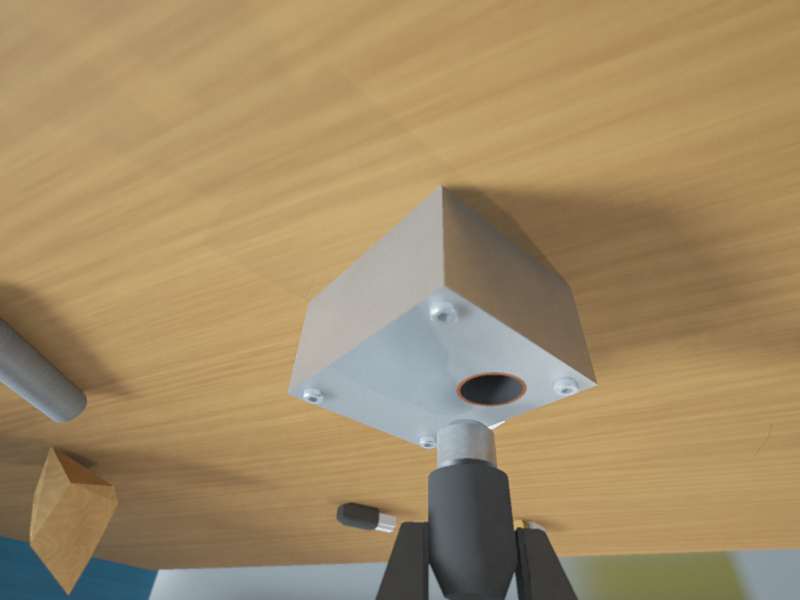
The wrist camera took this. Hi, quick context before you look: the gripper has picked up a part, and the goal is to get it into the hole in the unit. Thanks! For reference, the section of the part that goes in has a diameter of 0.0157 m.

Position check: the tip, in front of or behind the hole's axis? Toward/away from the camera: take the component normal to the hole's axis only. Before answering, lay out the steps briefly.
Tip at (465, 427), hole at (491, 390)
Gap along the axis ≈ 4.7 mm
Pushed straight in, it lands at (464, 412)
Its miss has a component of 21.2 px away from the viewer
Scale that way ≈ 1.71 px/mm
Offset = 21.2 / 1.71 = 12.4 mm
Answer: behind
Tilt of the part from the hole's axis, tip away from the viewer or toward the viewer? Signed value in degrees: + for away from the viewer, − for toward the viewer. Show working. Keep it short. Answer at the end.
Tip at (465, 427)
30 mm back along its center line: (471, 548)
If it were straight, that would be at (471, 548)
The difference has a component of 0.5 px toward the viewer
At about 0.95 px/mm, that's 0.5 / 0.95 = 0.5 mm
Its rear end leans asin(0.5 / 30) = 1° that way, so its tip points away from the viewer
Answer: 1
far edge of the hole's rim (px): (491, 404)
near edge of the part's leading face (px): (464, 419)
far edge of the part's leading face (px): (466, 436)
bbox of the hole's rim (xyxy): [460, 374, 523, 404]
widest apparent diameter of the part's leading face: 39 px
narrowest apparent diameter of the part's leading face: 17 px
